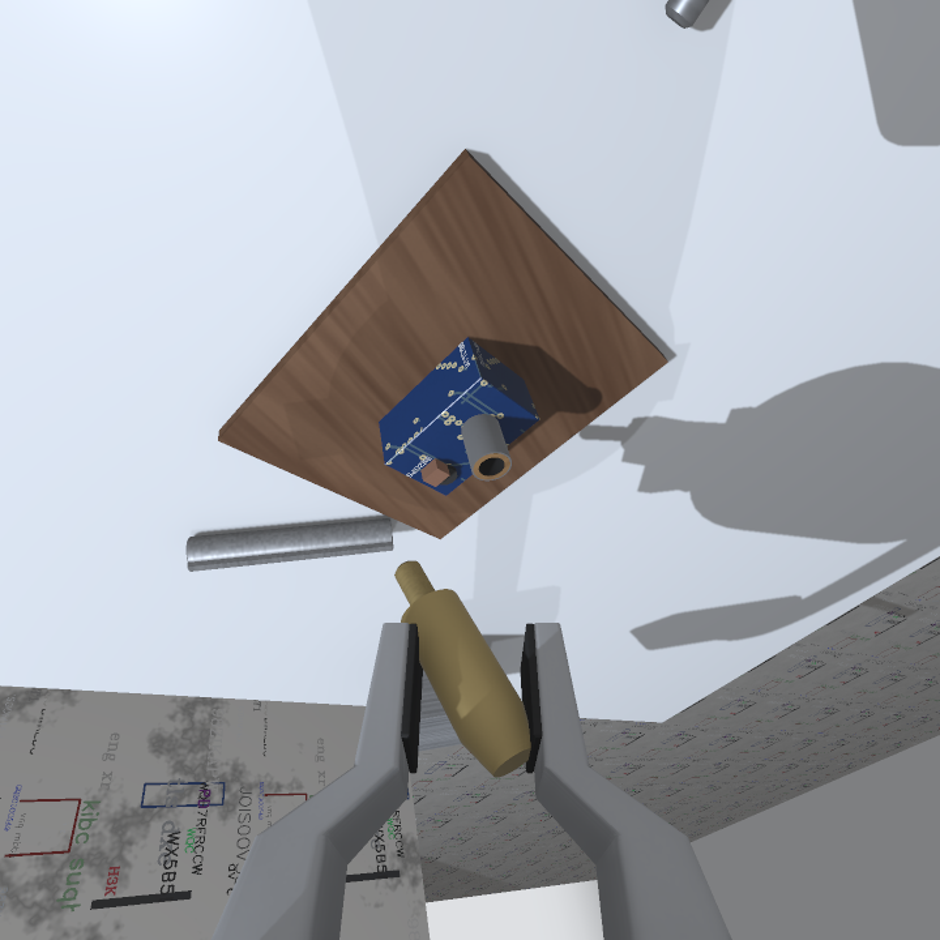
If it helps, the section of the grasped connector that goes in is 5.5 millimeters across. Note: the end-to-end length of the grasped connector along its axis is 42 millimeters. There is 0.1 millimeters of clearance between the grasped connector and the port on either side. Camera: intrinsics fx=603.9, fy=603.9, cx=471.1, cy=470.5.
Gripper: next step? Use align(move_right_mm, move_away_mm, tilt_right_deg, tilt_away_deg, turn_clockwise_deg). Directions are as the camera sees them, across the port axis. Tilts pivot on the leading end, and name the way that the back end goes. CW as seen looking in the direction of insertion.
align(21.7, -5.0, -17, -2, 0)

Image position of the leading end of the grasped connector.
(405, 567)

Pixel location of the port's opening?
(491, 466)

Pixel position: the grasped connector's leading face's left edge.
(396, 571)

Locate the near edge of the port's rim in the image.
(490, 457)

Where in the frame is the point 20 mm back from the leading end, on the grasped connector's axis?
(451, 649)

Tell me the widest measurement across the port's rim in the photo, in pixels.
27 px

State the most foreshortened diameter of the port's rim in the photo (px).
18 px

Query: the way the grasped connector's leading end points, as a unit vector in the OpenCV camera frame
[-0.48, -0.64, 0.60]

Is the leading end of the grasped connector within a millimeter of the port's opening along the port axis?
no

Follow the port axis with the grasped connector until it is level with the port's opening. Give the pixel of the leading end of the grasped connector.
(396, 503)

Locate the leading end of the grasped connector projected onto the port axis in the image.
(510, 528)

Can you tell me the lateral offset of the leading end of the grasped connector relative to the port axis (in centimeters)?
2.23 cm
